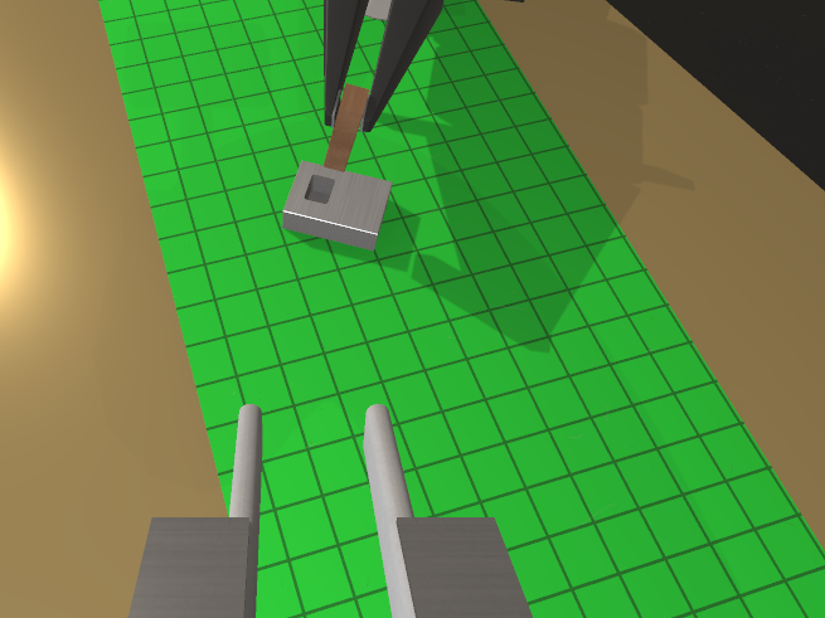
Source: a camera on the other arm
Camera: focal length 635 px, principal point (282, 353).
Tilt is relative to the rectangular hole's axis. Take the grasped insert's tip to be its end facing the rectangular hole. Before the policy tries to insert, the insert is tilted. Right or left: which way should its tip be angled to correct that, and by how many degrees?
Right, 7 degrees

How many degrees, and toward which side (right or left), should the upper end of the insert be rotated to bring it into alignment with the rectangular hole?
7° to the left

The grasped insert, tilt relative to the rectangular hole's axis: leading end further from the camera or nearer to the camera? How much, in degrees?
further, 1°

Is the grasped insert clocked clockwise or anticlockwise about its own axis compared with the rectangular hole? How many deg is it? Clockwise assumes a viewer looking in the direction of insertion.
anticlockwise, 3°

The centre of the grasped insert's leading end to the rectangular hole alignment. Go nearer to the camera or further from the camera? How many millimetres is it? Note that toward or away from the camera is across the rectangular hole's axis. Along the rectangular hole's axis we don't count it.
further, 1 mm

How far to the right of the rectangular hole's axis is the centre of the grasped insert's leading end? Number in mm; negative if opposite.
6

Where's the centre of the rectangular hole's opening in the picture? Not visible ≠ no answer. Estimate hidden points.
(319, 189)

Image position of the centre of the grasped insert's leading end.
(336, 157)

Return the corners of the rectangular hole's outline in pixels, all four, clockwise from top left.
(312, 173), (335, 179), (327, 204), (303, 198)

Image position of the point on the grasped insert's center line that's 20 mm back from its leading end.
(346, 125)

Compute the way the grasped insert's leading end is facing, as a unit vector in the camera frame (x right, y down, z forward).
[-0.12, 0.39, 0.91]

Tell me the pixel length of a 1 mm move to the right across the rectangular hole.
2.0

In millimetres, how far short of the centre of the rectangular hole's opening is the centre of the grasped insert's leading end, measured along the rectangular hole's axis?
24 mm

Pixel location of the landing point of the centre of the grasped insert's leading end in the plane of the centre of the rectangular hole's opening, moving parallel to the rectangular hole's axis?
(332, 192)
